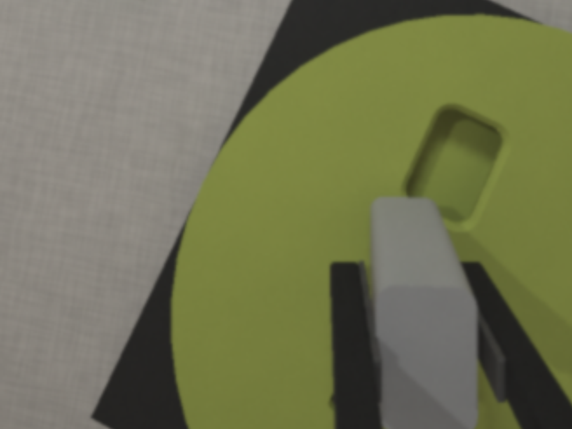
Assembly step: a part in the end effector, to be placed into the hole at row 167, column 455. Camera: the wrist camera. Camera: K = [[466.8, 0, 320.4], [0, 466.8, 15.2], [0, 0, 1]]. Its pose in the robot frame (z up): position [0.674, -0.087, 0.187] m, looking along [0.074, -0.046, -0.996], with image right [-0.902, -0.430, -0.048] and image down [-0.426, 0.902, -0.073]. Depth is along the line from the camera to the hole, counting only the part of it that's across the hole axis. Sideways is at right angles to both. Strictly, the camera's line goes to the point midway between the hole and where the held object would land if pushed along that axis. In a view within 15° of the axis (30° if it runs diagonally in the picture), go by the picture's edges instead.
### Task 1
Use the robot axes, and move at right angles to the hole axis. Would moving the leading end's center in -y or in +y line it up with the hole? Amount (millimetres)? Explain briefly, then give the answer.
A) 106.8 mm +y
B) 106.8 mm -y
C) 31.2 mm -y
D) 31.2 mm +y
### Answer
Move right ≈ 28.3 mm, along [-0.58, -0.81, 0.00]
Move away from the camera ≈ -14.2 mm, along [-0.81, 0.58, 0.00]
y: 28.3 × -0.81 + -14.2 × 0.58 = -31.2 mm
Final answer: C
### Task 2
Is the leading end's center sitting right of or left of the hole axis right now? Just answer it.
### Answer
Left
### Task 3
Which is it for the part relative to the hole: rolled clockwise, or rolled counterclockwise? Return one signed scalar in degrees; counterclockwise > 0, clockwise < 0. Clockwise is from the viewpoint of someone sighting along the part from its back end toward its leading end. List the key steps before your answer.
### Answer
Across its leading end, its midline runs from (370, 246) to (438, 249)
Matched to the hole, that would run from (373, 232) to (435, 263)
So it's rolled about 26° counterclockwise
Final answer: 26
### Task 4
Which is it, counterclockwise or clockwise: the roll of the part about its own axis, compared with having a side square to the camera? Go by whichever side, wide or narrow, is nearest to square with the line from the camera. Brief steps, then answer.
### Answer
Across its leading end, its midline runs from (370, 246) to (438, 249)
Square to the camera, that would run from (371, 253) to (437, 242)
So it's rolled about 11° clockwise
Final answer: Clockwise
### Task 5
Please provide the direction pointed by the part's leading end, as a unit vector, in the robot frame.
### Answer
[0.01, -0.09, -1.00]
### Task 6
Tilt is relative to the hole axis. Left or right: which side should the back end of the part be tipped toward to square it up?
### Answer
Right
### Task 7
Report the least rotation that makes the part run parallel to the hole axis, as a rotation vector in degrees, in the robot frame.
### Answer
[5, 0, 0]
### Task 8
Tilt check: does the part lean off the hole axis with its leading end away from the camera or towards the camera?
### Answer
Towards
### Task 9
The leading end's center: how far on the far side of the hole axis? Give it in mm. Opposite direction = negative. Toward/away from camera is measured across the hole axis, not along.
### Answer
14.2
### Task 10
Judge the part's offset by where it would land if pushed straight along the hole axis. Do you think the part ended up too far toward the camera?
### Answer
No
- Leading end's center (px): (404, 247)
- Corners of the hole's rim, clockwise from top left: (444, 103), (510, 135), (467, 231), (401, 199)
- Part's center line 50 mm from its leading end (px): (426, 359)
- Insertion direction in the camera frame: [0.05, 0.07, 1.00]
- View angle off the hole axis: 19°
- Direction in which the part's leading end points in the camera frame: [0.08, -0.01, 1.00]
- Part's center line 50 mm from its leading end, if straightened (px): (433, 341)
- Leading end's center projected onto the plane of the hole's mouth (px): (403, 245)
